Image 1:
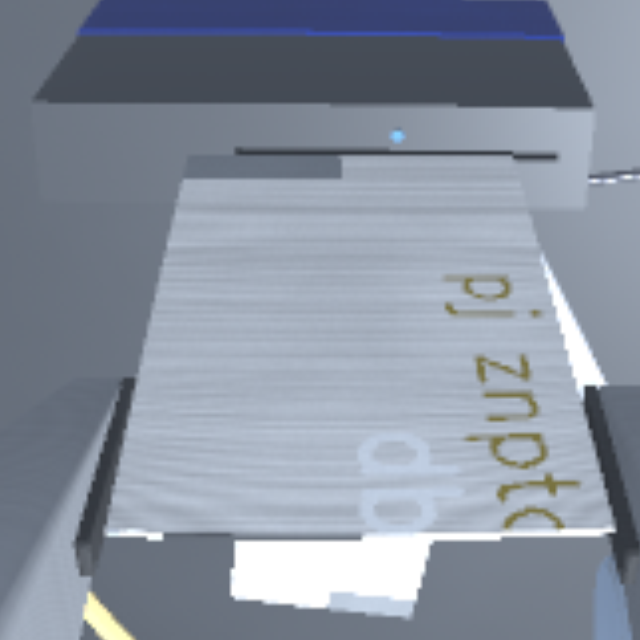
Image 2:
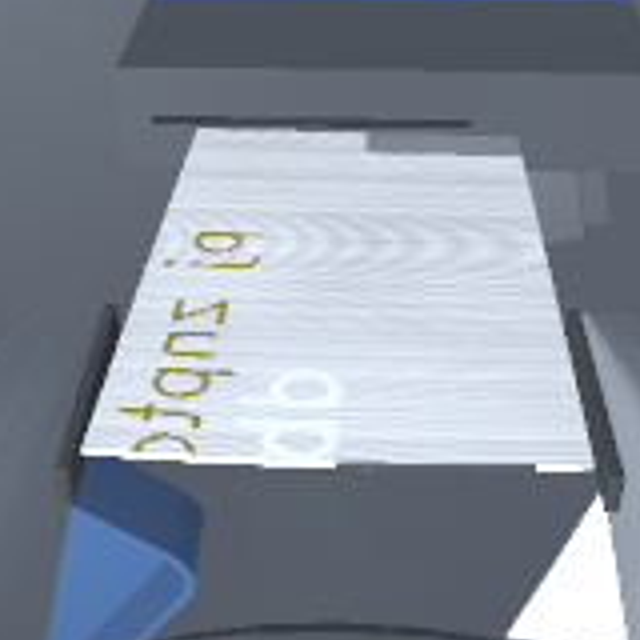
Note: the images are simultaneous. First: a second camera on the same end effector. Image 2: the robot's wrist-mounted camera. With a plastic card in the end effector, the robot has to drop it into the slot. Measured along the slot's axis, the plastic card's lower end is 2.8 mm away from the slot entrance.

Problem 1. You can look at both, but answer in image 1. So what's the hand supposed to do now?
Swing the plastic card's back end 3° toward the camera, pivoting on its leading end. Move the plastic card 7.8 mm right and 0.9 mm away from the camera. Then guide it straight in.
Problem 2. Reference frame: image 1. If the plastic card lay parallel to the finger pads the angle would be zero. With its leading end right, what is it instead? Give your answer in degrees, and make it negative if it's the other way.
-2
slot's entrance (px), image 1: [397, 154]
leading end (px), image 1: [350, 156]
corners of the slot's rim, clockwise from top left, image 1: [239, 148], [554, 152], [553, 161], [239, 156]
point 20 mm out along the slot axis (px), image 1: [400, 208]
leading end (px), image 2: [356, 134]
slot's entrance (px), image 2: [311, 122]
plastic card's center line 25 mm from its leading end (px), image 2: [352, 201]
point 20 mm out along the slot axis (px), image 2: [306, 179]
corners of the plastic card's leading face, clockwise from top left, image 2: [205, 128], [508, 135], [508, 140], [205, 132]
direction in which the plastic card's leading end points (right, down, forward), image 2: [0.03, -0.38, 0.92]
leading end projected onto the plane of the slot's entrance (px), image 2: [356, 127]
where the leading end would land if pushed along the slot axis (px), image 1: [351, 149]
